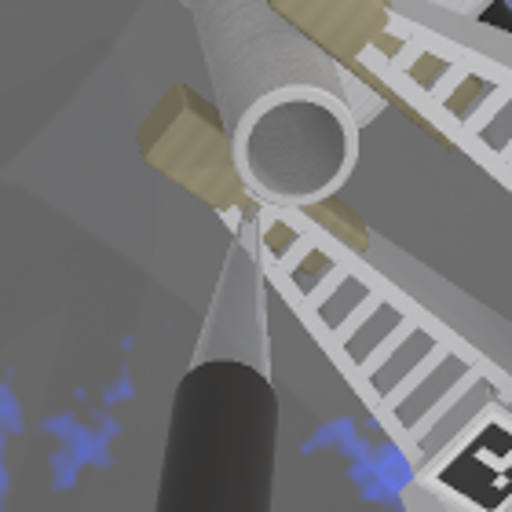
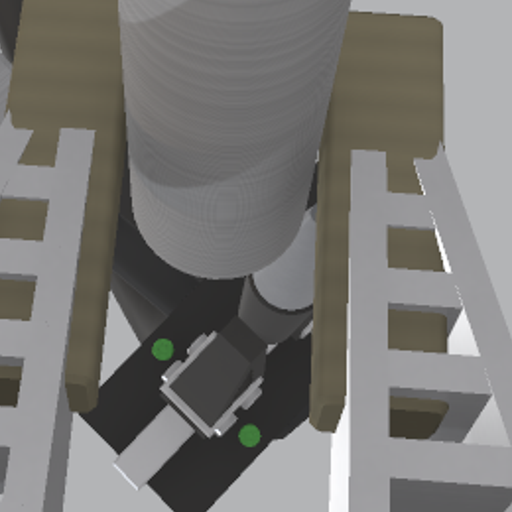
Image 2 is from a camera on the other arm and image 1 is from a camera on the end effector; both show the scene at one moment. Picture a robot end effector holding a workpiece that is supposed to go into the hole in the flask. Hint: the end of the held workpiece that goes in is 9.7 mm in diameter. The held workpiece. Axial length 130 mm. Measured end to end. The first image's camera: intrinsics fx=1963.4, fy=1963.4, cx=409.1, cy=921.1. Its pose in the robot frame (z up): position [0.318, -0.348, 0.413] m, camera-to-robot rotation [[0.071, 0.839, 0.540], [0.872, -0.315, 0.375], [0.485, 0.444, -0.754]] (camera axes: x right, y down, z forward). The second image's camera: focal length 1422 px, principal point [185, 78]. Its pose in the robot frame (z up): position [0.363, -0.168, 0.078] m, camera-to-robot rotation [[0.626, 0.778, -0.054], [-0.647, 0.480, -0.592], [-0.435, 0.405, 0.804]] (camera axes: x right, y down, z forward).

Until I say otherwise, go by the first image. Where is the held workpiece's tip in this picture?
[250, 212]
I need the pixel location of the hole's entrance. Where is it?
[296, 149]
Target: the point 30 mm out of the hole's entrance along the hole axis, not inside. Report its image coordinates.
[339, 284]
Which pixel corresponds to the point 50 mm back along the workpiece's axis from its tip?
[227, 393]
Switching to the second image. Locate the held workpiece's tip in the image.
[321, 213]
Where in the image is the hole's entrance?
[218, 198]
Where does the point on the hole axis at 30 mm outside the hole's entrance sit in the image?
[211, 303]
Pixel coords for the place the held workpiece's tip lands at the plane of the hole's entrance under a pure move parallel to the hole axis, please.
[322, 208]
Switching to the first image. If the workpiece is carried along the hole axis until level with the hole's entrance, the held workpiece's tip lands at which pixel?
[249, 207]
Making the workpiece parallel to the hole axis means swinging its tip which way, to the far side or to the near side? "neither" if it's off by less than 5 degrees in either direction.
Near side
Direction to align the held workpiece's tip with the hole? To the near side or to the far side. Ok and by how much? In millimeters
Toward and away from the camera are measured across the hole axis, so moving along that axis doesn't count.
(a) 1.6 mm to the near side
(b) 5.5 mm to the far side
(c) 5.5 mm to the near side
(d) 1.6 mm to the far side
c
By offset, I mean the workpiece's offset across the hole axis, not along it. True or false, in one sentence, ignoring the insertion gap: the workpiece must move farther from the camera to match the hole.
False, it must not move farther from the camera.
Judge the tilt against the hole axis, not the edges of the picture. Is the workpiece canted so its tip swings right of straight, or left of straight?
Right
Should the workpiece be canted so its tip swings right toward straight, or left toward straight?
Left
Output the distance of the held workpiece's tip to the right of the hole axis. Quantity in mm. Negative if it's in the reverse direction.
-7.6
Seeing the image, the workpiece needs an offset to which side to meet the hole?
The right
